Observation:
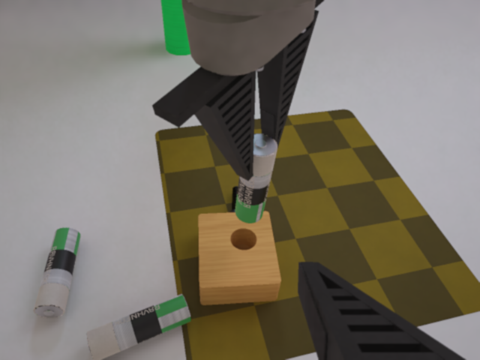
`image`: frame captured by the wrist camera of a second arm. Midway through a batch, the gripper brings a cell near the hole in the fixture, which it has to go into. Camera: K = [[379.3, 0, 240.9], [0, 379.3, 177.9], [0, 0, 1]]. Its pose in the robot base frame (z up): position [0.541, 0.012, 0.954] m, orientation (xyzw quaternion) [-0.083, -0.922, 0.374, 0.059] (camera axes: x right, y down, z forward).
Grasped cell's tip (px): (249,212)
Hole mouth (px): (243,238)
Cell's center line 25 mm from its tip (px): (252,191)
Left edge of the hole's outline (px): (230,237)
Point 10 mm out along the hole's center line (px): (244,231)
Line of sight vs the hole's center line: 36°
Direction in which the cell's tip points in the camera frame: [-0.09, 0.66, 0.75]
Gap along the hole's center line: 37.3 mm
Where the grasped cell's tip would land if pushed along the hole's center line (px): (246,241)
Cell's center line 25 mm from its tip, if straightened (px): (251,189)
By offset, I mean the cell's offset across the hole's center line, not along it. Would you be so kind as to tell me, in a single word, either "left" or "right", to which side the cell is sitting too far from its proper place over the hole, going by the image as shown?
right
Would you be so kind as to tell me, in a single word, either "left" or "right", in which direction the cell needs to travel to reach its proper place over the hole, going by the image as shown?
left
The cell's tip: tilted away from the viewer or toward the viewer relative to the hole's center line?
Away
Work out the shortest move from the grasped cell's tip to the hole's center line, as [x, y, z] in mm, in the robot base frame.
[1.7, -2.4, 0.0]
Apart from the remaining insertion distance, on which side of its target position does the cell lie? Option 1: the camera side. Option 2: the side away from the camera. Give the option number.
1
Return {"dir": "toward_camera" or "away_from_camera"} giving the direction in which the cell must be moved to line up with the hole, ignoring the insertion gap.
{"dir": "away_from_camera"}
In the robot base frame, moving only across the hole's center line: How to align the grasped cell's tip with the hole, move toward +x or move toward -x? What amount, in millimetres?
+x, 1.7 mm
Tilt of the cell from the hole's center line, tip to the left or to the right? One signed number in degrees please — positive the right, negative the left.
-2
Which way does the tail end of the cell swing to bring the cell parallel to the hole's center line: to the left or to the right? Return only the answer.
Left
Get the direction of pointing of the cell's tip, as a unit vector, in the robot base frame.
[0.03, -0.06, -1.00]
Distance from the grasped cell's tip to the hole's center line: 2.9 mm
